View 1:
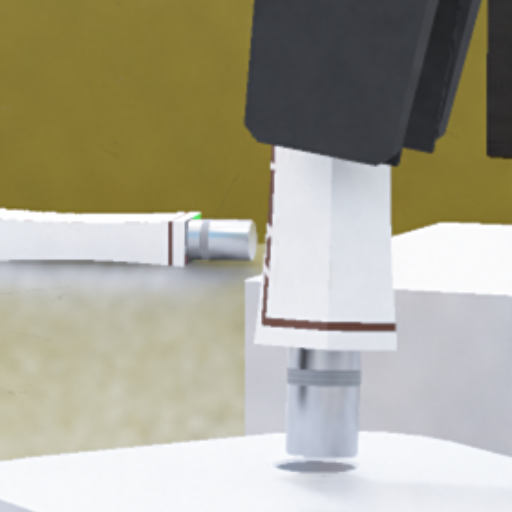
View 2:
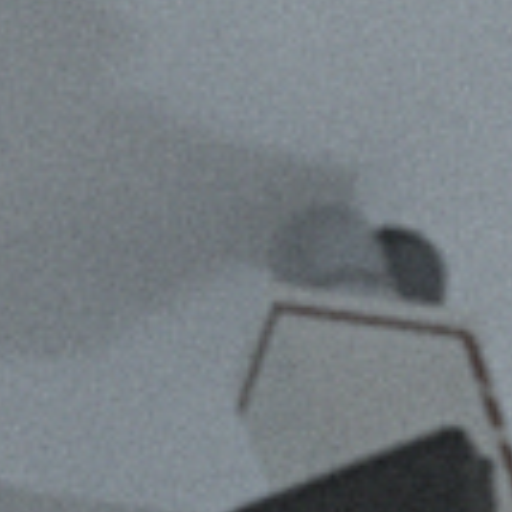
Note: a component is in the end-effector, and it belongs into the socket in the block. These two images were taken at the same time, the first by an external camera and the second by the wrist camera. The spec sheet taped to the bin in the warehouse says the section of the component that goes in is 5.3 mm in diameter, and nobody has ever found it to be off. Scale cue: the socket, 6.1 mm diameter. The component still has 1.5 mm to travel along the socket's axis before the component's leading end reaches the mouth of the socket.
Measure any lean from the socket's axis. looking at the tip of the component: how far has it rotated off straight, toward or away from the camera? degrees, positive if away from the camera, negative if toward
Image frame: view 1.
-7°
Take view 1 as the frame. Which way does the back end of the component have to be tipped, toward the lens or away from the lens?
Toward the lens
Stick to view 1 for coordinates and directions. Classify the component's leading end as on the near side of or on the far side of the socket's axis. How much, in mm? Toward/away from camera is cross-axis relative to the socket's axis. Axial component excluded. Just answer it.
4.3 mm to the near side
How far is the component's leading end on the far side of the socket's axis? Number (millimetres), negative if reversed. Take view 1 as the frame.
-4.3
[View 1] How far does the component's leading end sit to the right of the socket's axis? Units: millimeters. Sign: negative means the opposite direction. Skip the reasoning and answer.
0.4
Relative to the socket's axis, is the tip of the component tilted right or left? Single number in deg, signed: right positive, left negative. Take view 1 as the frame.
-2
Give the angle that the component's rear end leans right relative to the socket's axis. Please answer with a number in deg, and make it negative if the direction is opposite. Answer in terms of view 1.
2
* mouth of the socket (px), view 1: (316, 465)
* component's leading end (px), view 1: (321, 455)
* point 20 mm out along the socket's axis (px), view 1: (316, 201)
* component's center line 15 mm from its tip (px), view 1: (327, 253)
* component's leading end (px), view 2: (323, 250)
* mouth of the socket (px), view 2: (383, 284)
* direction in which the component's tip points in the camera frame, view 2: [-0.21, -0.45, 0.87]
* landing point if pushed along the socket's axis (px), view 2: (319, 235)
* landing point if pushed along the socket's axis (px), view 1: (321, 475)
